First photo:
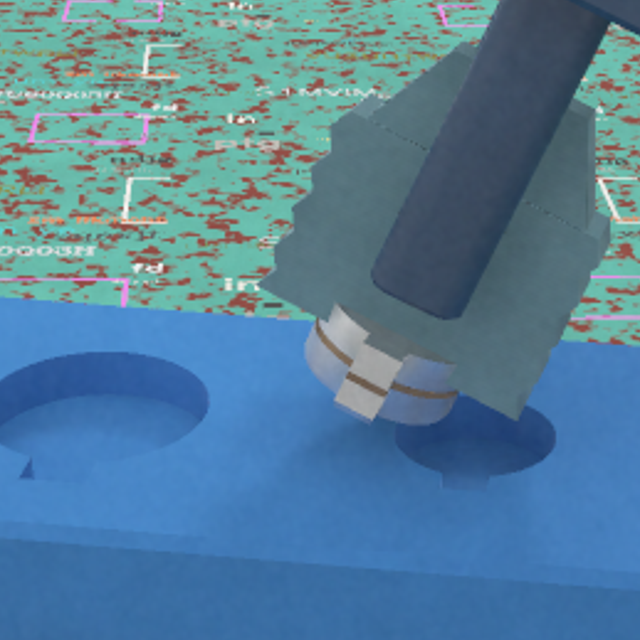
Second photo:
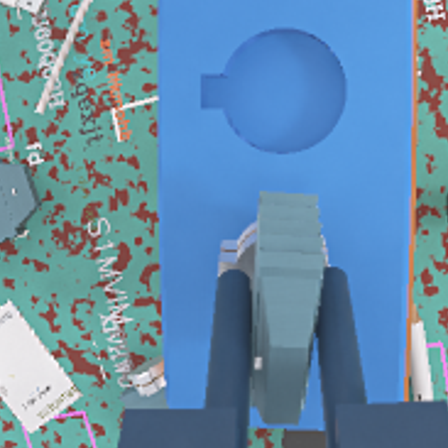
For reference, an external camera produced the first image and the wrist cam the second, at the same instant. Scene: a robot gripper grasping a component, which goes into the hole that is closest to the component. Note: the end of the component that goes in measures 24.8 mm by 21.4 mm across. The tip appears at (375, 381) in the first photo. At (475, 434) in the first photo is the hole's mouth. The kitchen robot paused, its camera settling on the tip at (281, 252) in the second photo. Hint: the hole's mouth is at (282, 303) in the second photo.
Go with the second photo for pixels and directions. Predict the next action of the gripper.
Tilt the component's back end 7° left and 23° up in the image, pivoting on its tip. Roll it 6° counterclockwise, as seen from its back end. Move the component 0.6 mm left and 13.8 mm down in the image. Then guide it straight in.
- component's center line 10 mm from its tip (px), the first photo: (406, 319)
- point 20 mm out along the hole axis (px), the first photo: (479, 302)
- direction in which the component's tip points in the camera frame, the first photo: [-0.44, 0.84, 0.32]
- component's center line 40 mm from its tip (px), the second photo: (284, 364)
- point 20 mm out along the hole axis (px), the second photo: (271, 323)
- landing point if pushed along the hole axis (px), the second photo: (284, 248)
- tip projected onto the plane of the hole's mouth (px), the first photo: (374, 424)
